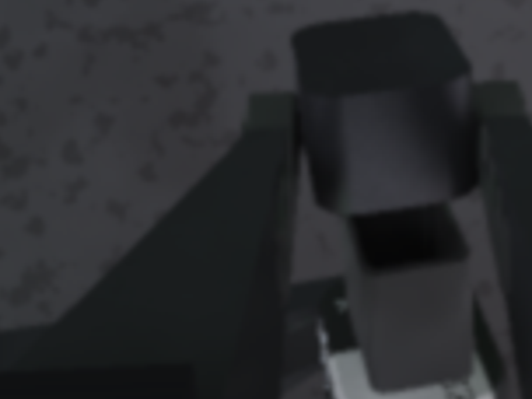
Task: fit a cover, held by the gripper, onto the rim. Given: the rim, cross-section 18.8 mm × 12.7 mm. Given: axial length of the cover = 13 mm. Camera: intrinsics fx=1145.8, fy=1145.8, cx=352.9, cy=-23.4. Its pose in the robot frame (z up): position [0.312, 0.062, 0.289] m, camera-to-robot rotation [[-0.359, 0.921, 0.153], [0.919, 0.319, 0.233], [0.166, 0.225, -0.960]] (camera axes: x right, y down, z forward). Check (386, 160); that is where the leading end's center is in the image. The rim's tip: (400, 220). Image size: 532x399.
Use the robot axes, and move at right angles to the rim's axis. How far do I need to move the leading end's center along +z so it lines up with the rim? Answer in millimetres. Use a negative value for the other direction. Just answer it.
-3

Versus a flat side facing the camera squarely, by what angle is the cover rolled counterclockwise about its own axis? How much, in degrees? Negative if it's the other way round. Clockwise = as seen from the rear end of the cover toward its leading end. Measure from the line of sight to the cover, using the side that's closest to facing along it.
6

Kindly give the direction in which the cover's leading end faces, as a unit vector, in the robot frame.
[0.89, 0.46, -0.04]

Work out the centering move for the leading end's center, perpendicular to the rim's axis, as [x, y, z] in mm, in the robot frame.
[-1.3, 1.4, -3.5]

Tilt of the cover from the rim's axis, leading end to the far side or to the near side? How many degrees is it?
near side, 7°

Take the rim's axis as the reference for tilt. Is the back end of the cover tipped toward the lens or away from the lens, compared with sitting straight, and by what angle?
Away from the lens, 7°

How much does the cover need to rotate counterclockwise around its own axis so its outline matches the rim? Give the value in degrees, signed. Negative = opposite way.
3

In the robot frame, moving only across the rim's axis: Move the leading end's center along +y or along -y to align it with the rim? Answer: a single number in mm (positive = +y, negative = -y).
1

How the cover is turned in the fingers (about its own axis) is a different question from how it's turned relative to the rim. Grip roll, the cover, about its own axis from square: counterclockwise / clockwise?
counterclockwise

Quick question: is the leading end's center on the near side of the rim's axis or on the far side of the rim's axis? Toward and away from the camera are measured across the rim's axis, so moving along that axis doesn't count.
near side
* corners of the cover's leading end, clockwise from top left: (299, 128), (443, 109), (488, 197), (317, 222)
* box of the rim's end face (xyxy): [335, 169, 474, 278]
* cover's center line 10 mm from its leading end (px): (378, 76)
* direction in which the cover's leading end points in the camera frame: [0.10, 0.95, 0.28]
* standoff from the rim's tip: 11 mm
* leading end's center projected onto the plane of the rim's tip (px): (392, 240)
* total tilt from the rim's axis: 7°
